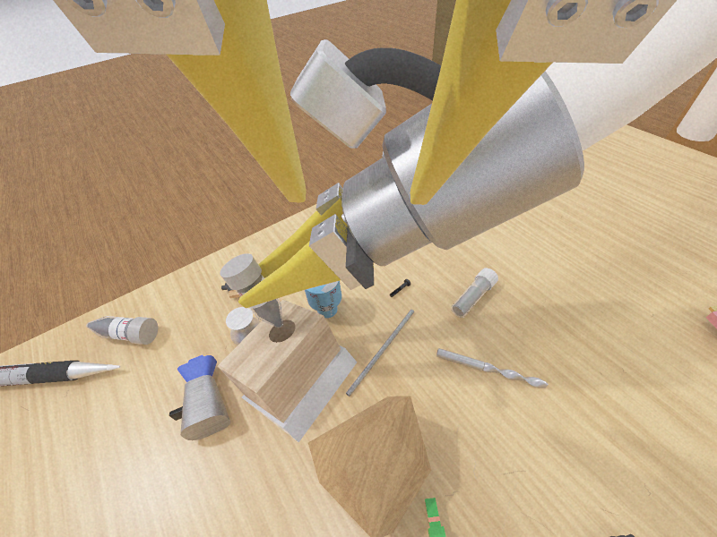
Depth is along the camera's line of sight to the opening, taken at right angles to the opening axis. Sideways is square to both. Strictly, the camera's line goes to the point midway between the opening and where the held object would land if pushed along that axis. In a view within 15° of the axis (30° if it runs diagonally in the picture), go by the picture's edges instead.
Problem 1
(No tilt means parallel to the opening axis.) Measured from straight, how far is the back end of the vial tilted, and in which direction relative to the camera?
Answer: 3.8°, away from the camera
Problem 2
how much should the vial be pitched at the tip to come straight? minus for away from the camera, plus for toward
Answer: -3.8°
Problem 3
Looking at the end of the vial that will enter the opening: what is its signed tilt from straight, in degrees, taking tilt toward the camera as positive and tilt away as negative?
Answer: 3.8°
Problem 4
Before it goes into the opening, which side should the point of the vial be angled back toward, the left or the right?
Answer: It should be angled back toward the left.
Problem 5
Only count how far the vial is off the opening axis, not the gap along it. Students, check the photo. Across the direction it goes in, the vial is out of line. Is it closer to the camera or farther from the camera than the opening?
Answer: Farther
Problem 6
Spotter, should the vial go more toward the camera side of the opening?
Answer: Yes
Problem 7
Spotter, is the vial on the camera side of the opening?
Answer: No
